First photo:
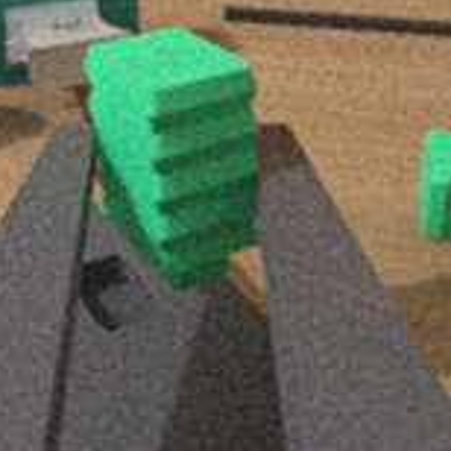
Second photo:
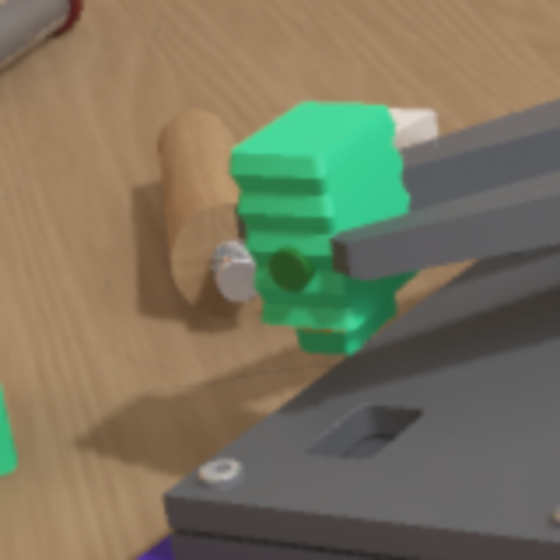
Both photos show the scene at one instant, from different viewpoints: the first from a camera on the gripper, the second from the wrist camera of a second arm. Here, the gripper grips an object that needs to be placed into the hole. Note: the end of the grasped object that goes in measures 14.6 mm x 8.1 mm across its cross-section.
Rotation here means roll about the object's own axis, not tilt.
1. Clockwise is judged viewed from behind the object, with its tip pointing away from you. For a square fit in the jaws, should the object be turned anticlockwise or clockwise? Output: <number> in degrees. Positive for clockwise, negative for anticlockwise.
27
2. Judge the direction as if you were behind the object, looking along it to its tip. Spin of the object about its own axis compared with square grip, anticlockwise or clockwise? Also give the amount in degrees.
anticlockwise, 27°
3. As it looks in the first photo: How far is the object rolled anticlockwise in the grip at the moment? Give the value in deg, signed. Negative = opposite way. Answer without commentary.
27
